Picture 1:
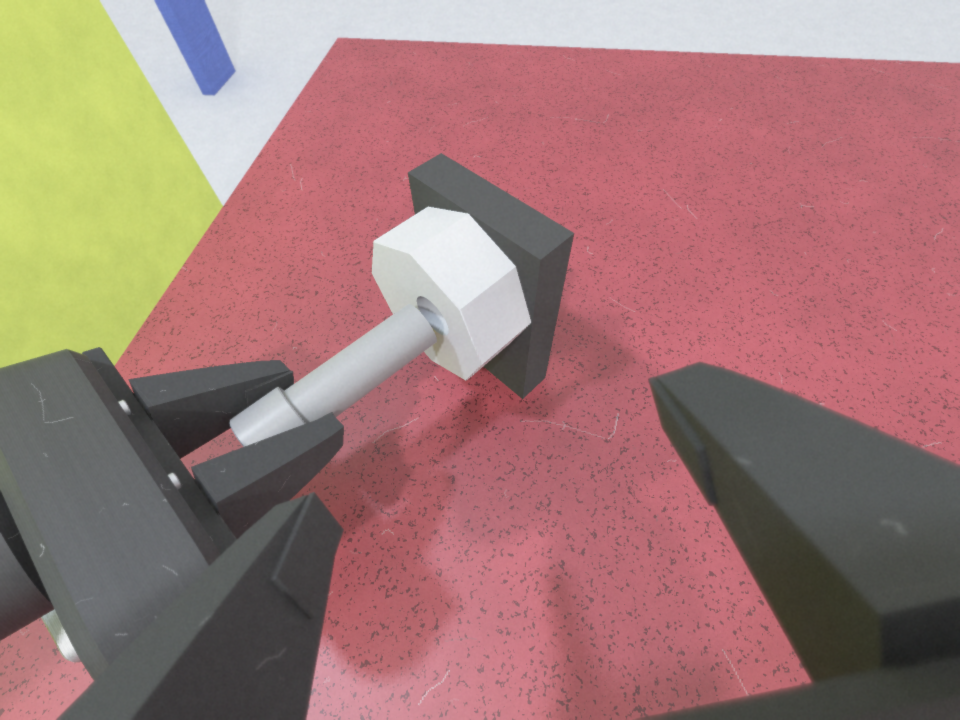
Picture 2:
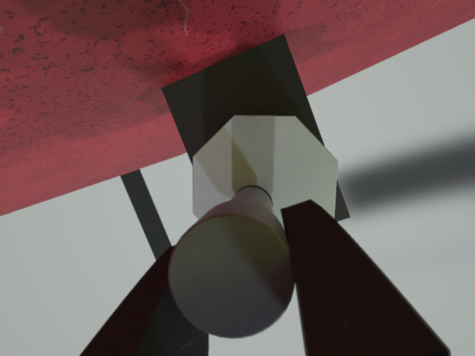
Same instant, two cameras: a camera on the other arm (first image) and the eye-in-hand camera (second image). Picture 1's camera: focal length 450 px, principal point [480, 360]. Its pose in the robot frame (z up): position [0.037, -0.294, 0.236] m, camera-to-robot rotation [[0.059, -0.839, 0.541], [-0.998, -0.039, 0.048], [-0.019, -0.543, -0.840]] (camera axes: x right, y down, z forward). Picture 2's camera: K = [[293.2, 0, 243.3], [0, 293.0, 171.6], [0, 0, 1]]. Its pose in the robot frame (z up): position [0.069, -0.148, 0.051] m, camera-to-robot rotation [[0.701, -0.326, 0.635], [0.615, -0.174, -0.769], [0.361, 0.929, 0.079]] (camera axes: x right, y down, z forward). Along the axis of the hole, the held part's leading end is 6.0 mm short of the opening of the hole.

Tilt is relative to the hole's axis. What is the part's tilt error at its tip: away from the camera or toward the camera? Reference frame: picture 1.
The tip is off by 5° toward the camera.
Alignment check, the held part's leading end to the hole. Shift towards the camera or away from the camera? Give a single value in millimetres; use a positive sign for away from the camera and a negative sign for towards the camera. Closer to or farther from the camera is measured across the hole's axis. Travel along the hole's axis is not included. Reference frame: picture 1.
0
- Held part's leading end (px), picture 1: [421, 323]
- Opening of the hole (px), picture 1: [432, 316]
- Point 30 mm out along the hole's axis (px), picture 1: [378, 356]
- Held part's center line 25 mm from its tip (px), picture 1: [375, 357]
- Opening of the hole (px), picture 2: [252, 205]
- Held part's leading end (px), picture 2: [251, 208]
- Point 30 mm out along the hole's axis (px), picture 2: [245, 223]
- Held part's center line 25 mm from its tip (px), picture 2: [248, 219]
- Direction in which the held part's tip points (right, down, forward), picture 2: [0.08, -0.05, 1.00]
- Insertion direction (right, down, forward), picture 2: [0.11, -0.13, 0.99]
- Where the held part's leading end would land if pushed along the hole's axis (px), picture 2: [252, 205]
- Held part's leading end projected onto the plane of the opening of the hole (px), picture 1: [432, 315]
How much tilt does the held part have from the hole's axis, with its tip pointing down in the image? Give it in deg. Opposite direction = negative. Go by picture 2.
5
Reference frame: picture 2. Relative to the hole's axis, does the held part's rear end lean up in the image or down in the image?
Up
